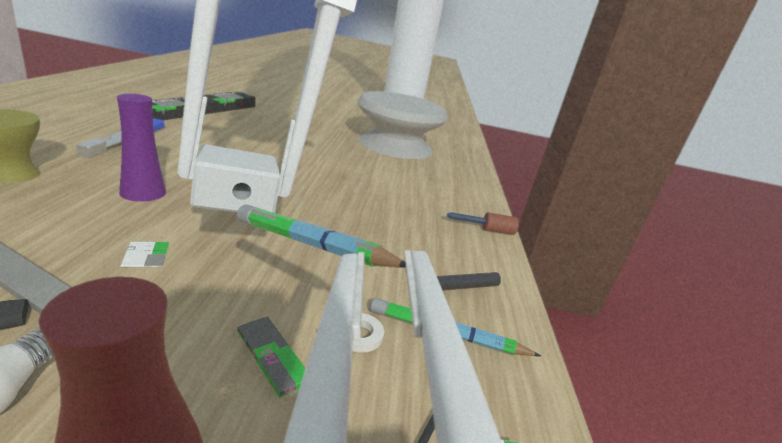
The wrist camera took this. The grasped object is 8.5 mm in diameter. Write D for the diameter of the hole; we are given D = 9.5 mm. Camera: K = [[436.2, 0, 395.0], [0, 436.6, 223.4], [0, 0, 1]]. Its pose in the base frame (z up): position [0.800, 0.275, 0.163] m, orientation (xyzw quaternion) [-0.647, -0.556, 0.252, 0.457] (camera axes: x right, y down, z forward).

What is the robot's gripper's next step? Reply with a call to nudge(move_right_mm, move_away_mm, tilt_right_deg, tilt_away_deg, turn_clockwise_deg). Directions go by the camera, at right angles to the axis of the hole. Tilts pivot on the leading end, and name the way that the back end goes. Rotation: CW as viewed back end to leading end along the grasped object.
nudge(-1.0, -0.9, -32, 9, 0)
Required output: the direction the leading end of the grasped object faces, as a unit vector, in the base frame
[-0.80, -0.55, -0.25]
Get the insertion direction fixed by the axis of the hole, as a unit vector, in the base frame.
[-0.99, -0.03, -0.12]
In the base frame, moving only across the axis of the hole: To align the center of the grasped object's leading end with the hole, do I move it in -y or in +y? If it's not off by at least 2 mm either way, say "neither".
neither
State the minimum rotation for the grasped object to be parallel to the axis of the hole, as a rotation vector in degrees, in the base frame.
[4, 9, -31]
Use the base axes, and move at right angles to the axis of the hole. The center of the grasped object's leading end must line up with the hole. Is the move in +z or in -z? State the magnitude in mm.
+z, 0.8 mm
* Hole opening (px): (241, 191)
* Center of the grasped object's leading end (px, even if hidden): (244, 212)
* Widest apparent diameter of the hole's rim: 19 px
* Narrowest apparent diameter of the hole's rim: 17 px
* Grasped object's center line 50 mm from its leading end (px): (313, 235)
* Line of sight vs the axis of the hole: 18°
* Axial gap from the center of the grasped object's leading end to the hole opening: 29.6 mm
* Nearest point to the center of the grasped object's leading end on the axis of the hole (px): (241, 211)
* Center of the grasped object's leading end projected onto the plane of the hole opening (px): (243, 192)
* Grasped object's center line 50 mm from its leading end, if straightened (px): (244, 261)
